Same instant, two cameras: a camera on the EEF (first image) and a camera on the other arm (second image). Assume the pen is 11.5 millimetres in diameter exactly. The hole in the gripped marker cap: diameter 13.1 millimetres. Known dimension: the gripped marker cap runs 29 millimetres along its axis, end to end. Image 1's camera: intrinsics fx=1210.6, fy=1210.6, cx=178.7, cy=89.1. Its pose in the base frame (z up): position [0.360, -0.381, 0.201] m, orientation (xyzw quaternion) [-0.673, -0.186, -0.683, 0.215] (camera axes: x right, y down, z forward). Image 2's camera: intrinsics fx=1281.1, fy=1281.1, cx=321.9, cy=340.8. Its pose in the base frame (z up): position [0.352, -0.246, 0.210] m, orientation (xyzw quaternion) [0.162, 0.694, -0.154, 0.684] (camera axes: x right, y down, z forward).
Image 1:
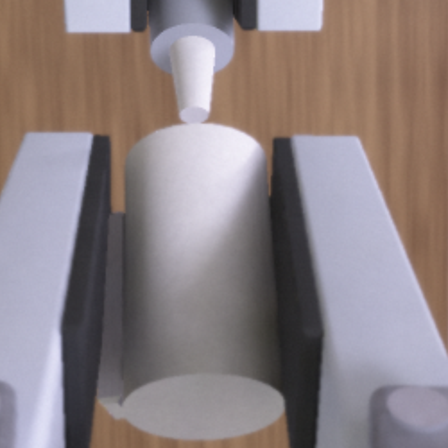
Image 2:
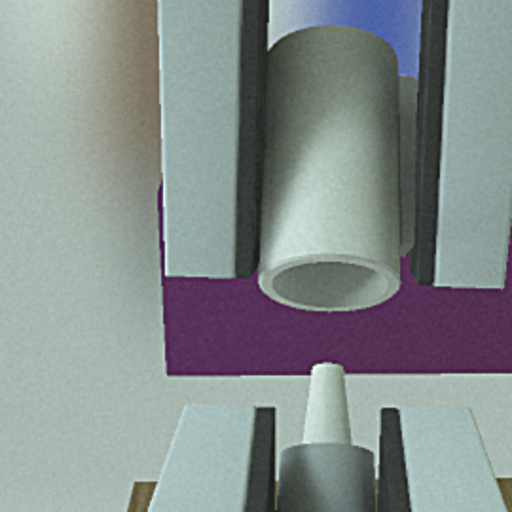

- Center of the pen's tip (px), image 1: (194, 115)
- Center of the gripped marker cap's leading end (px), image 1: (195, 163)
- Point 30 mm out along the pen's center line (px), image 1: (201, 344)
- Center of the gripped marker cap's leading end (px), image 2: (329, 285)
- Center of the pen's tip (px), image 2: (328, 368)
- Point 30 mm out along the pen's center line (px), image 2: (330, 132)
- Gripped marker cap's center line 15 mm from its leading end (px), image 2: (330, 167)
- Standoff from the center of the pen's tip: 9 mm
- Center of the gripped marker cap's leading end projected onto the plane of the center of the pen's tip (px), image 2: (329, 360)
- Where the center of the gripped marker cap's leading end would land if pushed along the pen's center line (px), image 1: (193, 101)
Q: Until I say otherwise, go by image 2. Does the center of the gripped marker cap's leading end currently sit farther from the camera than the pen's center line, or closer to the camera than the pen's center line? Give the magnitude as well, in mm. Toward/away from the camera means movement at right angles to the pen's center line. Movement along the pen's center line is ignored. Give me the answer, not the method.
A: 3 mm closer
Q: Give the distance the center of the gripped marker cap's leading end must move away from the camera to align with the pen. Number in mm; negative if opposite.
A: +3
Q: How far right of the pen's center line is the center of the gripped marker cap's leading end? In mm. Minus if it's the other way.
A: 0
